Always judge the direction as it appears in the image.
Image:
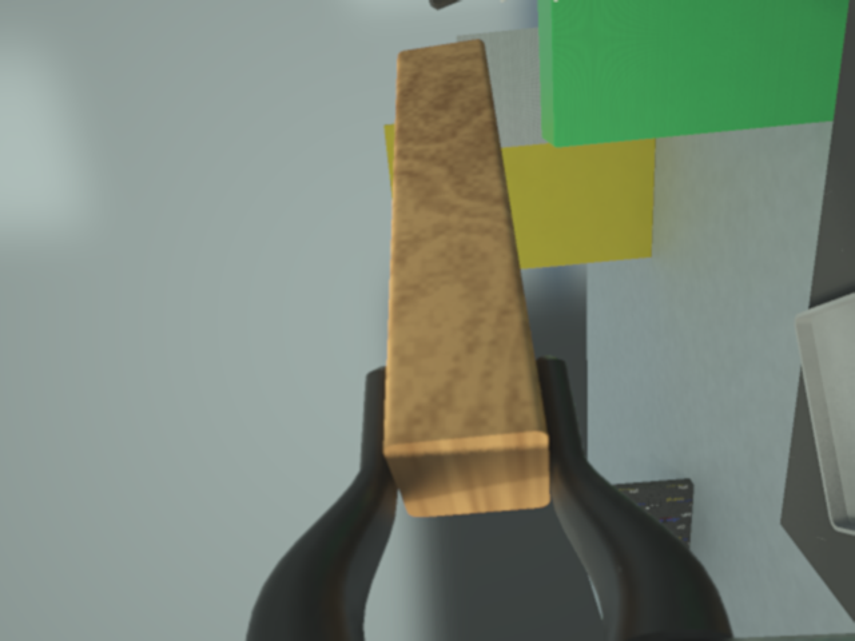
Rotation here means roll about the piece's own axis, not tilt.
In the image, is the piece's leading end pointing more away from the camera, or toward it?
away

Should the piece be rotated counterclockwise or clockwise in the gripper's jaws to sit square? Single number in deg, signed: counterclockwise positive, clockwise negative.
-4
